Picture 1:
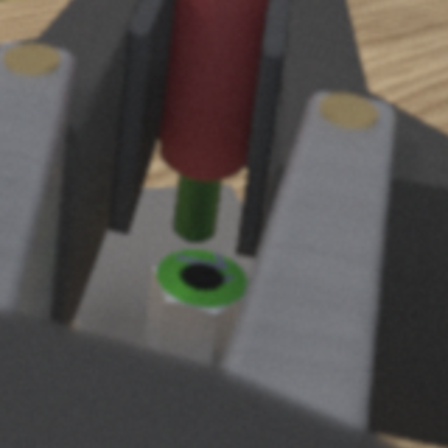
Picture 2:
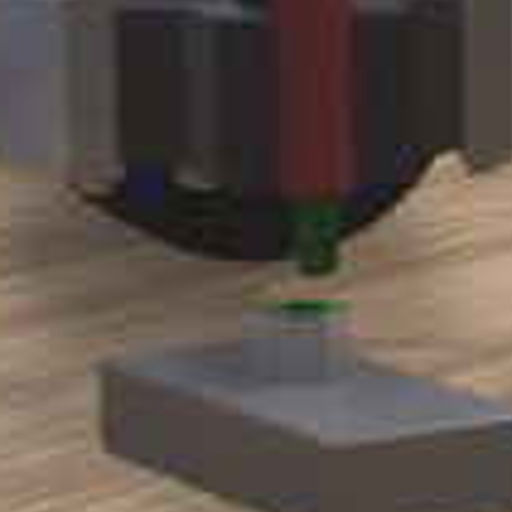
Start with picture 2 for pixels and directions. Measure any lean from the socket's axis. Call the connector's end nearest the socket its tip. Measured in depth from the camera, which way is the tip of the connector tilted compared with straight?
Toward the camera
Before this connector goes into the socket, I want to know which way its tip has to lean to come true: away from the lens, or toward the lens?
Away from the lens
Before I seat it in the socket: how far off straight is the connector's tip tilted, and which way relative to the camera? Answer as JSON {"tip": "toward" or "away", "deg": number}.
{"tip": "toward", "deg": 3}
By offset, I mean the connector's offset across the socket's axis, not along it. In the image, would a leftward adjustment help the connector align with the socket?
Yes
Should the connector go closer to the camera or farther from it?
Farther
